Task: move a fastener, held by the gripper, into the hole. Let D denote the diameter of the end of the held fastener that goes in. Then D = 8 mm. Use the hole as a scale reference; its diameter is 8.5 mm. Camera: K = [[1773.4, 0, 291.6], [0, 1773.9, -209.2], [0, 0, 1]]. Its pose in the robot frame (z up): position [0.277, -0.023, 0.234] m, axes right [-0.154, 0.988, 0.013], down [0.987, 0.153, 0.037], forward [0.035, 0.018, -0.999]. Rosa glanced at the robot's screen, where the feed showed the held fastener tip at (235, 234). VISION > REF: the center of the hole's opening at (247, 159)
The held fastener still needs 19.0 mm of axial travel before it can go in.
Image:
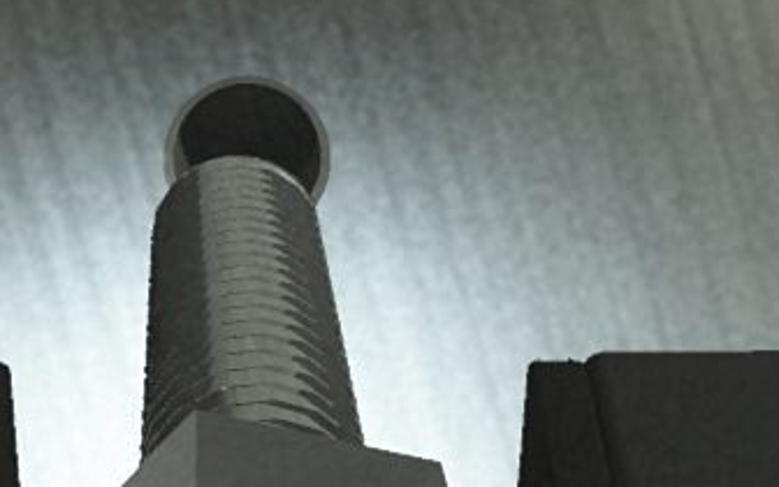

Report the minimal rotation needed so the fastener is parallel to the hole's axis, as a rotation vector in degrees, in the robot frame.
[3, -4, 0]
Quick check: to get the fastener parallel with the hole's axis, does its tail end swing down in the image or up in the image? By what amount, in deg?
5 deg up
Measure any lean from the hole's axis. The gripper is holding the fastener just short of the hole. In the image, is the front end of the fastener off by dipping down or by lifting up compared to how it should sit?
up
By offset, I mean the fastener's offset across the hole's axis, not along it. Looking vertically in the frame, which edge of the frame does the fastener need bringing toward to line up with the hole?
The bottom edge
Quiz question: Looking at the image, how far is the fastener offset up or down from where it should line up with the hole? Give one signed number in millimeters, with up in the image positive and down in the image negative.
+1.2 mm
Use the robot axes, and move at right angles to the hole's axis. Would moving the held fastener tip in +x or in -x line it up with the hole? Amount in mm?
1.1 mm +x
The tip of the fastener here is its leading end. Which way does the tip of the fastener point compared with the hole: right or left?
Left
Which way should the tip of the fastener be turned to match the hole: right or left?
Right
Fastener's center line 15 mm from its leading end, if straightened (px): (228, 348)
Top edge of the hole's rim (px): (246, 85)
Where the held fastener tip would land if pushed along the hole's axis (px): (242, 139)
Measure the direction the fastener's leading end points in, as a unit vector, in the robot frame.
[-0.07, -0.06, -1.00]
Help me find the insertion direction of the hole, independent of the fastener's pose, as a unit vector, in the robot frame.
[0.00, 0.00, -1.00]
